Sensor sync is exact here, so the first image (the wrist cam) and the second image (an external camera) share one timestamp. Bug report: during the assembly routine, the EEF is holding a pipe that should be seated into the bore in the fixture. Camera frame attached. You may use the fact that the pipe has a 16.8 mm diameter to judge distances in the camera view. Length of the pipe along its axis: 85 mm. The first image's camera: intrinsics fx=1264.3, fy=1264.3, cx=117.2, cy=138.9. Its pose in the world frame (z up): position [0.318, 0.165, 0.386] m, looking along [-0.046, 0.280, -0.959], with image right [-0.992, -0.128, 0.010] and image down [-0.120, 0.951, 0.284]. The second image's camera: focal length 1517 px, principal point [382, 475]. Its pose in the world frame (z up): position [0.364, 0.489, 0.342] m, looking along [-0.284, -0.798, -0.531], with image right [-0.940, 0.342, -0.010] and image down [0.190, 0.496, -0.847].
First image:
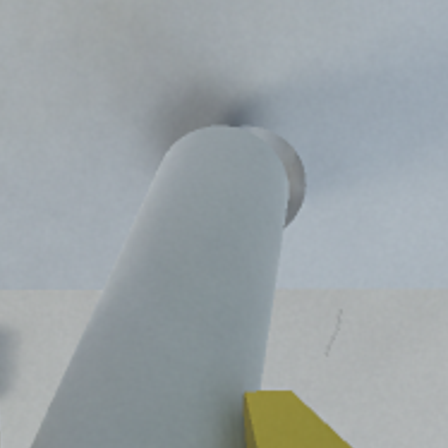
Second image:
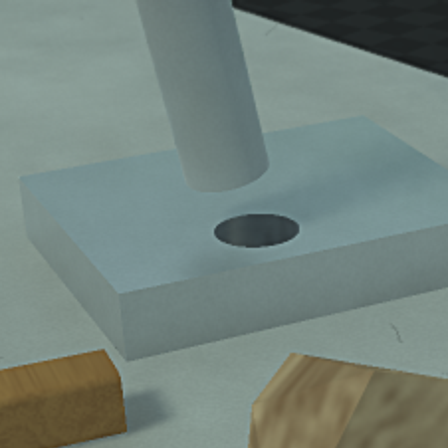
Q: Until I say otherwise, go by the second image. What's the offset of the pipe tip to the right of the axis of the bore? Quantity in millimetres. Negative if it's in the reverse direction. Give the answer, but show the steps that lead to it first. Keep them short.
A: Tip at [227, 171], bore at [256, 230]
Gap along the axis ≈ 11.8 mm
Pushed straight in, it lands at [230, 227]
Its miss has a component of 25.8 px to the left
Scale that way ≈ 5.07 px/mm
Offset = 25.8 / 5.07 = 5.1 mm
=> -5.1
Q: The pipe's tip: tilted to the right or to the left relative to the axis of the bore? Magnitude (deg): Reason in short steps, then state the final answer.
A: Tip at [227, 171]
30 mm back along its center line: [189, 23]
If it were straight, that would be at [216, 15]
The difference has a component of 27.5 px to the left
At about 5.5 px/mm, that's 27.5 / 5.5 = 5.0 mm
Its rear end leans asin(5.0 / 30) = 10° that way, so its tip points to the right
=> right, 10°
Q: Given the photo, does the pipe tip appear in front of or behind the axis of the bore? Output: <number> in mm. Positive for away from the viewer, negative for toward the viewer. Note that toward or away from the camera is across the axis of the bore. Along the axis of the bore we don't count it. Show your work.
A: The second image: tip at [227, 171], bore at [256, 230]
The first image: tip at [221, 189], bore at [243, 186]
Let g be the gap along the axis, d the offset away from the second image's camera, and s the offset to the right in the second image
s ≈ -5.1 mm
In the second image it looks 11.5 mm out along the axis: 0.92 g + 0.39 d = 11.5
In the first image it looks -0.4 mm out along the axis: 0.34 g - 0.72 d + 0.61 s = -0.4
Solving: g = 11.7 mm, d = 1.8 mm
=> 1.8
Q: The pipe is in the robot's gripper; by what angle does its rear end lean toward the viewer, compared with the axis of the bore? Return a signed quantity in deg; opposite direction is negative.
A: 5
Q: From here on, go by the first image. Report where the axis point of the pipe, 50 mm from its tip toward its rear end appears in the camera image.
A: [166, 377]
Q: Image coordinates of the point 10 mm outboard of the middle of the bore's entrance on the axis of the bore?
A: [251, 211]
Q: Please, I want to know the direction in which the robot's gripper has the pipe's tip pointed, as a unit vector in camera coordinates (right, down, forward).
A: [0.18, -0.30, 0.94]
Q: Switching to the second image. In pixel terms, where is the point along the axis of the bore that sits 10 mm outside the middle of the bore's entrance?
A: [254, 182]
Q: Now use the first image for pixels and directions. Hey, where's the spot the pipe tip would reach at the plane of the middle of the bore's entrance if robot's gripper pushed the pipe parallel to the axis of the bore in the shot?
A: [214, 161]
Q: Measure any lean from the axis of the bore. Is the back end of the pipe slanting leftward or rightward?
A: It slants leftward.
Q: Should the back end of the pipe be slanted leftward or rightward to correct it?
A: It should be slanted rightward.
